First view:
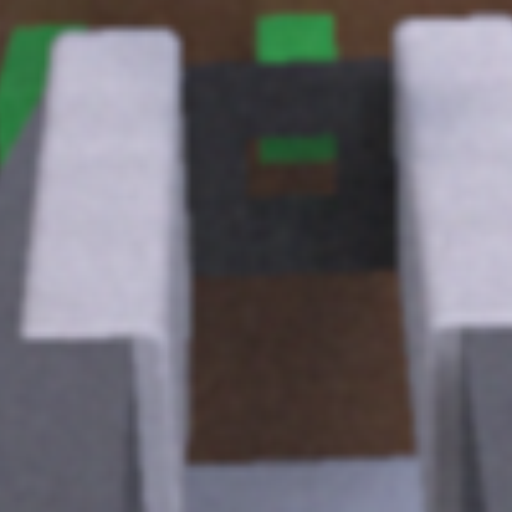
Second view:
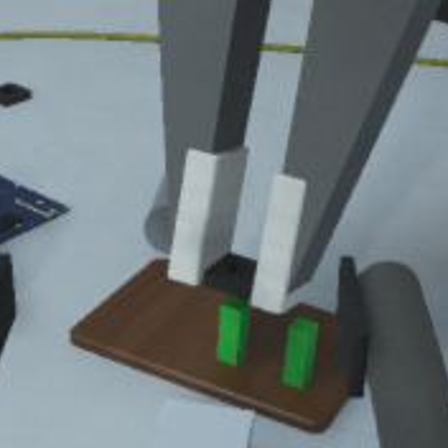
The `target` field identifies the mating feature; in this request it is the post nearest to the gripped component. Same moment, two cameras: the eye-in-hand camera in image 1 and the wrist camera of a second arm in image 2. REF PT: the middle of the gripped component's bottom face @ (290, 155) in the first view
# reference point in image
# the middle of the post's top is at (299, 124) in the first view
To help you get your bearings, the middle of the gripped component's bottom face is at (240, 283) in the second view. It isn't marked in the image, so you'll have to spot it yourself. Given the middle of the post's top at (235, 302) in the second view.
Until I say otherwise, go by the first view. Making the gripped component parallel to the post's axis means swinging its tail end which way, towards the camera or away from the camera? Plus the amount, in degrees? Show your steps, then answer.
If it were straight, the gripped component would be seen about 20° from end-on
It's seen about 25° from end-on
Its tail end leans 25 - 20 = 5° away from the camera, so its leading end points towards the camera
Answer: 5° towards
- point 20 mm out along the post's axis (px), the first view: (303, 219)
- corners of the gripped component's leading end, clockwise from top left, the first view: (180, 62), (393, 55), (397, 246), (190, 253)
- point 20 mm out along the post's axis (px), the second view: (240, 241)
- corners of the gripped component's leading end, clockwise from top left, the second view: (201, 285), (227, 264), (278, 281), (253, 303)
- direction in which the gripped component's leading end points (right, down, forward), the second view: [-0.12, 0.87, 0.49]
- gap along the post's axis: 6.7 mm
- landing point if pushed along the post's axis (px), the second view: (238, 303)
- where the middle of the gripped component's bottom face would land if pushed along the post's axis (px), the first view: (289, 125)
